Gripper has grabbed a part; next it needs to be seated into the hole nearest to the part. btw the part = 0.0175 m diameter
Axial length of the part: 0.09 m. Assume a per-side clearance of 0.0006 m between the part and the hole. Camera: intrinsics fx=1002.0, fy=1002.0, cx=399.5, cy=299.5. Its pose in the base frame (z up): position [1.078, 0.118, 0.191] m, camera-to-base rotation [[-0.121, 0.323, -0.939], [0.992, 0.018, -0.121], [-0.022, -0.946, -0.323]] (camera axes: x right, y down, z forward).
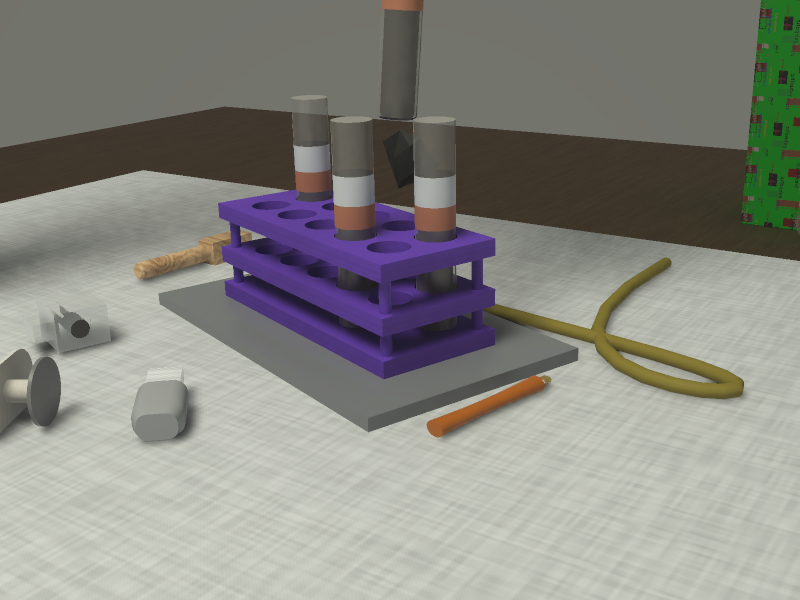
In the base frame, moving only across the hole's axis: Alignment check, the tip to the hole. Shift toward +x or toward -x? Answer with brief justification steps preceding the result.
Move to the right ≈ 1.0 mm, along [-0.13, 0.99, 0.00]
Move away from the viewer ≈ -3.8 mm, along [-0.99, -0.13, 0.00]
x: 1.0 × -0.13 + -3.8 × -0.99 = 3.6 mm
Answer: +x
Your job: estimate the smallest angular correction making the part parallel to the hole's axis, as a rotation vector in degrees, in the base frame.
[4, 2, 0]
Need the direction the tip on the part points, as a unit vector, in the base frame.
[0.03, -0.07, -1.00]
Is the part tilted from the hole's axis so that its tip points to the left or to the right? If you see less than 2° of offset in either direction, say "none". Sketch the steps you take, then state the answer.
Tip at (396, 117)
30 mm back along its center line: (400, 46)
If it were straight, that would be at (395, 46)
The difference has a component of 5.3 px to the right
At about 2.35 px/mm, that's 5.3 / 2.35 = 2.3 mm
Its tail end leans asin(2.3 / 30) = 4° that way, so its tip points to the left
Answer: left
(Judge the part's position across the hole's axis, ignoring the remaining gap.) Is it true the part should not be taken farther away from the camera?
Yes
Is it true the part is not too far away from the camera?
No
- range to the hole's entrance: 44.8 cm
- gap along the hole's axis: 47.3 mm
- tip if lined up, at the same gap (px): (399, 119)
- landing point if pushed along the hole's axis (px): (399, 223)
